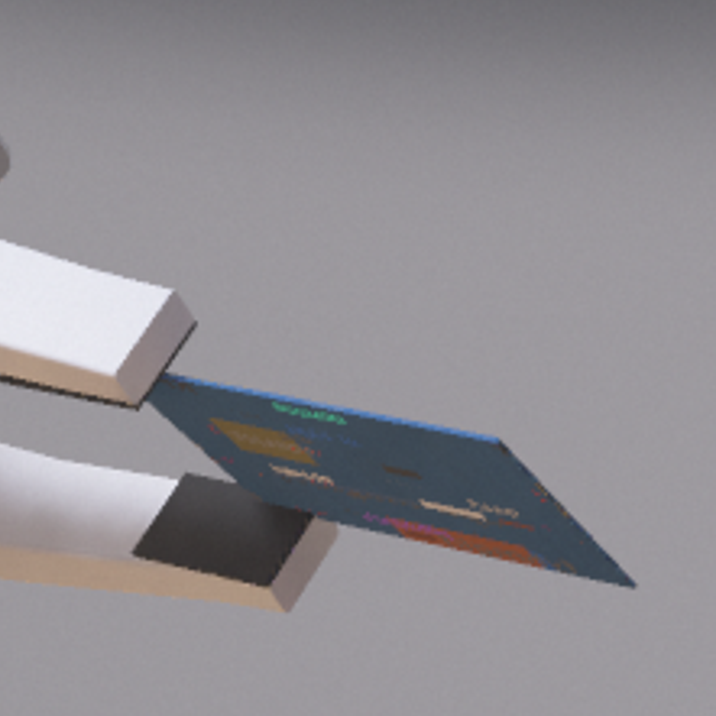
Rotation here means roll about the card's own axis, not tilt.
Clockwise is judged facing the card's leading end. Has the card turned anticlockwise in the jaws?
Yes

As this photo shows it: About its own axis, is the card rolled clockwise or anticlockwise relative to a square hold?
Anticlockwise

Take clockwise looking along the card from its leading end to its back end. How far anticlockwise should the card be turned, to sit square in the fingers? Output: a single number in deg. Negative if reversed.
-10

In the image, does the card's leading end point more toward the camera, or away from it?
Toward

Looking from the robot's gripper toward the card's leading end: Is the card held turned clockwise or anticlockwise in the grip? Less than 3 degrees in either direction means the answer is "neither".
Clockwise
